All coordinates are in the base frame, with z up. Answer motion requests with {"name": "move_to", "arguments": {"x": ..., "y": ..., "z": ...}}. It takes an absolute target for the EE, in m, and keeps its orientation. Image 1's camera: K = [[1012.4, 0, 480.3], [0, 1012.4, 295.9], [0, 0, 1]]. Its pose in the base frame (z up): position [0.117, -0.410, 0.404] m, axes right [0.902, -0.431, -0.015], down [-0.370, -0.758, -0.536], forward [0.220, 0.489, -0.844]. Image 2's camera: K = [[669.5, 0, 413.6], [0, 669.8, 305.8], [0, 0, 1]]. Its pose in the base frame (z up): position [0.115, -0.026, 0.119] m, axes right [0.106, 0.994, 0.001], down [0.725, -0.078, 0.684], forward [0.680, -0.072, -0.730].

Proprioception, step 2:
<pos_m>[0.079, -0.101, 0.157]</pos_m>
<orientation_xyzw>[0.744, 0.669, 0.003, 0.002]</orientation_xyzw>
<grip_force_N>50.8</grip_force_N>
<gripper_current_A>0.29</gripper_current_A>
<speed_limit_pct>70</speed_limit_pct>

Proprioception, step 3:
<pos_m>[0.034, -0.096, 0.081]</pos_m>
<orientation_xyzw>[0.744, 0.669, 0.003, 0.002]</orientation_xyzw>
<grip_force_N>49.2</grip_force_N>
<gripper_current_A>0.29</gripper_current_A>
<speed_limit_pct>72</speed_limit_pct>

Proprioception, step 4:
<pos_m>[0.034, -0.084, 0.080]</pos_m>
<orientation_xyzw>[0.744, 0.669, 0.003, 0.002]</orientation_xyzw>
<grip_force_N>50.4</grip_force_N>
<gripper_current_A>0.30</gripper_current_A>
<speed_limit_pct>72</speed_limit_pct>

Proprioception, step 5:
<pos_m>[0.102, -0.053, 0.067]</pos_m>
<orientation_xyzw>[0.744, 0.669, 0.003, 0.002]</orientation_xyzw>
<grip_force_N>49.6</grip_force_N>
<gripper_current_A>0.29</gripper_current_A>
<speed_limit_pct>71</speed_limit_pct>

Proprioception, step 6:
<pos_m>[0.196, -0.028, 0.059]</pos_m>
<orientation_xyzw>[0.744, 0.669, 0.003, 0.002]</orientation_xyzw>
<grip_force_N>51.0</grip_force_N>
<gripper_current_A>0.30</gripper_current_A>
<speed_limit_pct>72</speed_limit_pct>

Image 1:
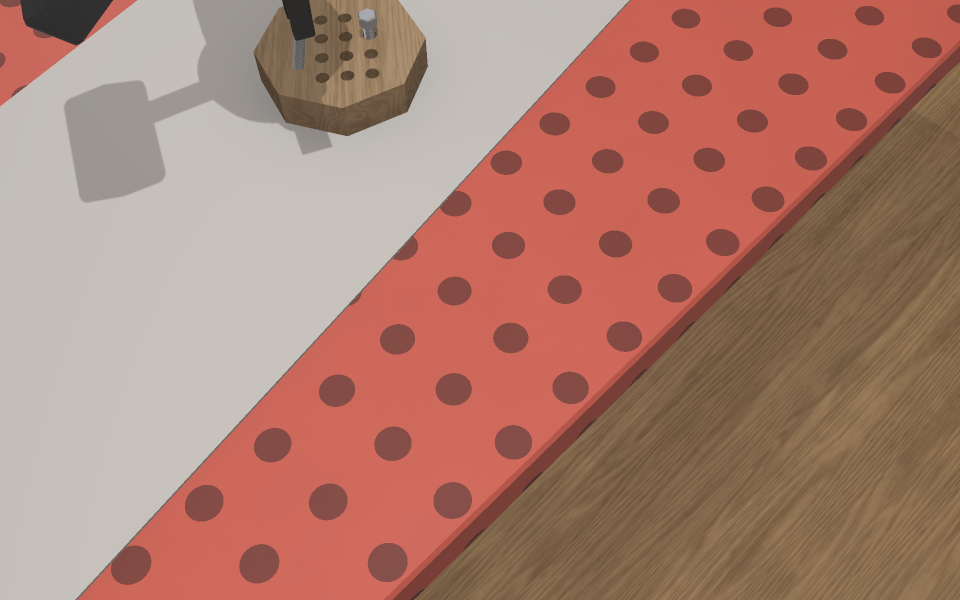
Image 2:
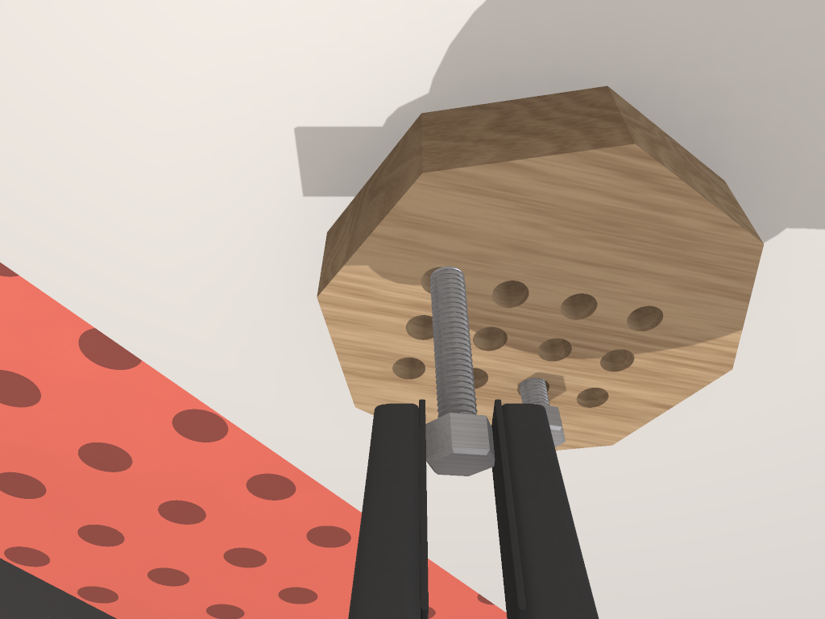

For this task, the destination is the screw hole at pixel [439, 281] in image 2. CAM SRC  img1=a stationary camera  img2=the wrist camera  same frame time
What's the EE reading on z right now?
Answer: 0.059
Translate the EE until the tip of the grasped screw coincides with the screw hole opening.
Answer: {"name": "move_to", "arguments": {"x": 0.207, "y": -0.030, "z": 0.048}}
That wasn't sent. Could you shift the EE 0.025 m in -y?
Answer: {"name": "move_to", "arguments": {"x": 0.196, "y": -0.053, "z": 0.059}}
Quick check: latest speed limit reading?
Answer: 72%
